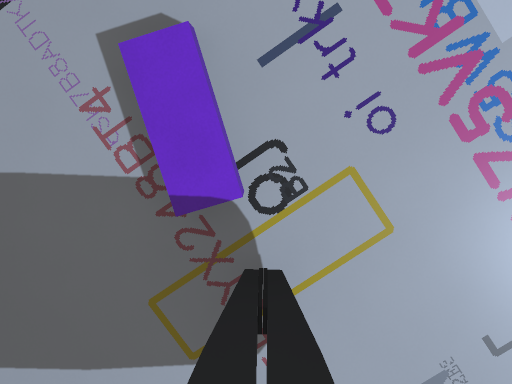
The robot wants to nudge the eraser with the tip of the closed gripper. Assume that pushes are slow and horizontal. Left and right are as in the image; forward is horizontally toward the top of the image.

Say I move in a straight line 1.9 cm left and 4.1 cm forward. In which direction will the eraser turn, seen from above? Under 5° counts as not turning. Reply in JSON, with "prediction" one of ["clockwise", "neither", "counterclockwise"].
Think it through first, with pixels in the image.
The push goes from [263, 281] to [205, 161].
In the image, it goes mostly up.
The center of mass is at [185, 121].
The push's line passes through the center of mass.
Pushing up, through the center of mass, slides it with almost no turn.
Answer: {"prediction": "neither"}

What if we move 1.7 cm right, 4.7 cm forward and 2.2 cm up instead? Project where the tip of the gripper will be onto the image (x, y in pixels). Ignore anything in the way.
[322, 146]
